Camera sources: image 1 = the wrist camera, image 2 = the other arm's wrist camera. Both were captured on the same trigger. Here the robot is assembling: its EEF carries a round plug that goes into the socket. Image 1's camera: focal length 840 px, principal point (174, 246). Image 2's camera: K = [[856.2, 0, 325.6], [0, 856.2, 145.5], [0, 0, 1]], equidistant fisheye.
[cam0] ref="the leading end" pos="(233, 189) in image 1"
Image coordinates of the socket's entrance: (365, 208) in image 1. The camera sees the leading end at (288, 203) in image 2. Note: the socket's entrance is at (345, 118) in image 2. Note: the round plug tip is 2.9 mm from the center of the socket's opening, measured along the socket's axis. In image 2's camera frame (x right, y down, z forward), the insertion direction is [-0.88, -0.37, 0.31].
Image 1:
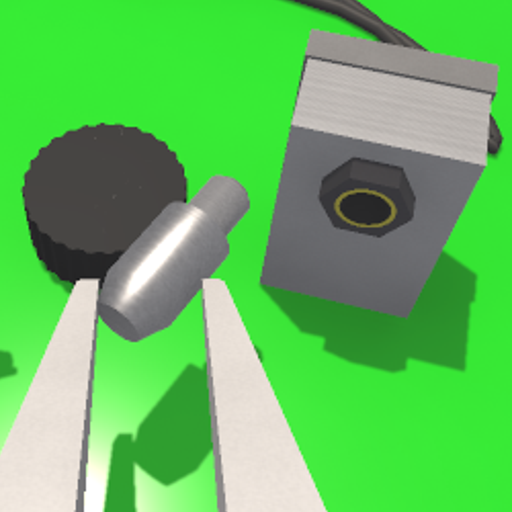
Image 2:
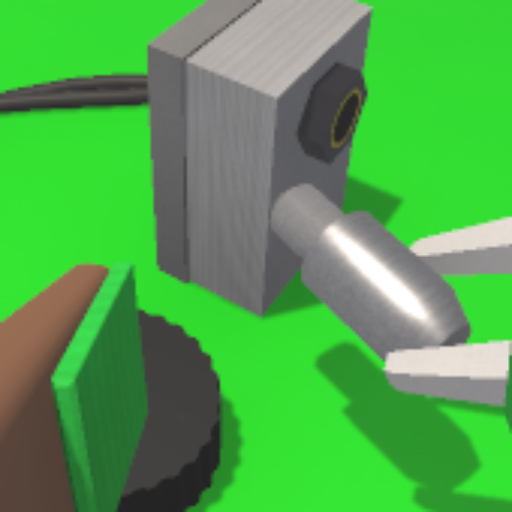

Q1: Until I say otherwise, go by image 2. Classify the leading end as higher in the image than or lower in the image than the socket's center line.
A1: lower
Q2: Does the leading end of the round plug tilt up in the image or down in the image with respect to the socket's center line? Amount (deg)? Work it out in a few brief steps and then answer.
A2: Leading end at (288, 203)
30 mm back along its center line: (399, 307)
If it were straight, that would be at (436, 269)
The difference has a component of 45.1 px down in the image
At about 5.8 px/mm, that's 45.1 / 5.8 = 7.8 mm
Its rear end leans asin(7.8 / 30) = 15° that way, so its leading end points up in the image
Final answer: 15 deg up
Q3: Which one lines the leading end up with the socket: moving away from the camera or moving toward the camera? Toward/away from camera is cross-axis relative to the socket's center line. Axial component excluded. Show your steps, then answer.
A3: Image 2: leading end at (288, 203), socket at (345, 118)
Image 1: leading end at (233, 189), socket at (365, 208)
Let g be the gap along the axis, d the offset away from image 2's camera, and s the offset downward in image 2
s ≈ 19.7 mm
In image 2 it looks -3.9 mm out along the axis: 0.95 g + 0.3 d - 0.02 s = -3.9
In image 1 it looks -28.8 mm across the axis (right is positive): 0.65 d - 0.76 s = -28.8
Solving: g = 3.0 mm, d = -21.3 mm
Final answer: away
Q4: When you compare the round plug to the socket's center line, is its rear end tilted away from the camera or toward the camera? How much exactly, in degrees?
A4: 15 deg toward
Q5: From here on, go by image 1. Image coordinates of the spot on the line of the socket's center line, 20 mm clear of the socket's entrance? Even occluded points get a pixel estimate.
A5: (352, 284)
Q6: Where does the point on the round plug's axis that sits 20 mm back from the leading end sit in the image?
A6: (180, 250)
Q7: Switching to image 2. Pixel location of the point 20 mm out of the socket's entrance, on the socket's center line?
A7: (432, 154)
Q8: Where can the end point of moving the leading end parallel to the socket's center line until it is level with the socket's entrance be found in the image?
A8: (274, 196)
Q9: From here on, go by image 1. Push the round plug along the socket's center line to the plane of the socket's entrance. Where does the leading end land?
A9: (236, 179)
